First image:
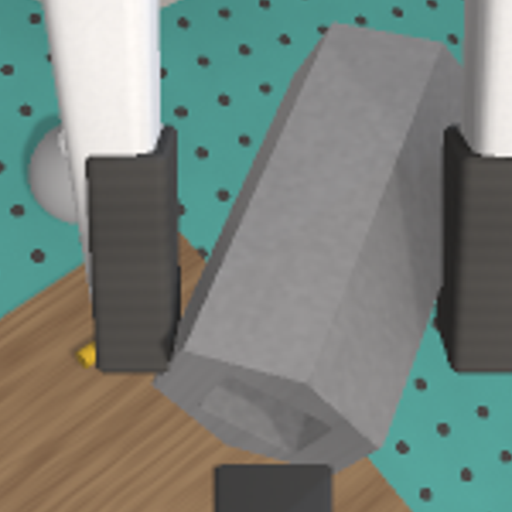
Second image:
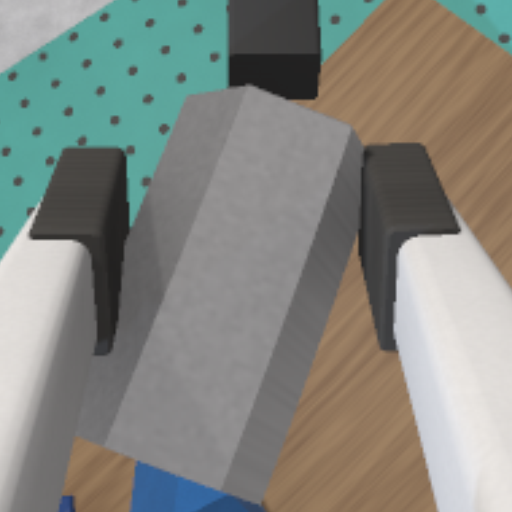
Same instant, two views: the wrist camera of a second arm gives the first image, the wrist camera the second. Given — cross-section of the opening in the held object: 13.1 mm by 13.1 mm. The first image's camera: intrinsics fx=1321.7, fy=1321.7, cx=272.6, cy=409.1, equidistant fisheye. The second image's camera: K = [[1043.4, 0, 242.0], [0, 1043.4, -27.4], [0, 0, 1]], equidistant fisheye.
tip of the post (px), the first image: (273, 478)
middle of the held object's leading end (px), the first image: (262, 416)
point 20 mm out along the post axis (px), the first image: (273, 307)
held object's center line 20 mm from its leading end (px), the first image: (322, 271)
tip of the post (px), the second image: (273, 78)
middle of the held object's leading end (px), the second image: (283, 132)
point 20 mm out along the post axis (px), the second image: (277, 210)
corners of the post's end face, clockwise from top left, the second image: (227, 54), (322, 53), (317, 99), (228, 101)
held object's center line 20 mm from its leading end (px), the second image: (232, 266)
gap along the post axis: 7.6 mm
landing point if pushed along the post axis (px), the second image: (281, 84)
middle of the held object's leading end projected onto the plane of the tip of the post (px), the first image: (262, 482)
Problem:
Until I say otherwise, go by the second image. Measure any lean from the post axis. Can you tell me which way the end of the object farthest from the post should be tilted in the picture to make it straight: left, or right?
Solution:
Right
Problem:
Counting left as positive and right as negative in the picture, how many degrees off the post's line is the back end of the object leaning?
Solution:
20.9°
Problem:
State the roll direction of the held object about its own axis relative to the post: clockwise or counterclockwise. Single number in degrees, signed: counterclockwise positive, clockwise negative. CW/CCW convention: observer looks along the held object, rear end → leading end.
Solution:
19.4
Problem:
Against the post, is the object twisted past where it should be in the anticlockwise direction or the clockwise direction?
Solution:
anticlockwise
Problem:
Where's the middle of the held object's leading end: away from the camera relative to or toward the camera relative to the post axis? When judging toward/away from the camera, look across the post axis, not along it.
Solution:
away
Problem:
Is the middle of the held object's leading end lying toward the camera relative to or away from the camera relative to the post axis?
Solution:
away
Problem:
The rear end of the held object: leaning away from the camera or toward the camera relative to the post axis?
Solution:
away
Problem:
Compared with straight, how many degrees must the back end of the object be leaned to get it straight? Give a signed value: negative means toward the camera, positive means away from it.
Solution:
-6.4°
